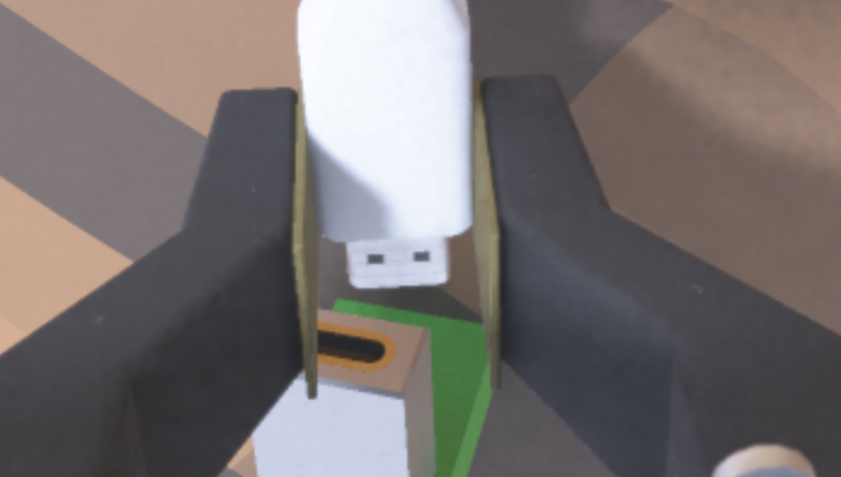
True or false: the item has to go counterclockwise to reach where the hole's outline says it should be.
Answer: False.
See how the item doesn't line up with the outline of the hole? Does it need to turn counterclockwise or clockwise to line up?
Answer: clockwise
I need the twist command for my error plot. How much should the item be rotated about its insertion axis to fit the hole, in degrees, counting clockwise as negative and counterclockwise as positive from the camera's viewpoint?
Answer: -18.0°
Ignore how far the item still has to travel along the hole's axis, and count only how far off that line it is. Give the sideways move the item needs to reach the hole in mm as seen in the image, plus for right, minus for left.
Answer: -6 mm
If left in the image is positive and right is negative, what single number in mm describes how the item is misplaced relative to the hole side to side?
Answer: -6 mm
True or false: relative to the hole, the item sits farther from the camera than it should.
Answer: False
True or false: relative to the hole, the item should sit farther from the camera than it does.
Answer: True
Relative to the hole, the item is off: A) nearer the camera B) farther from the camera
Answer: A
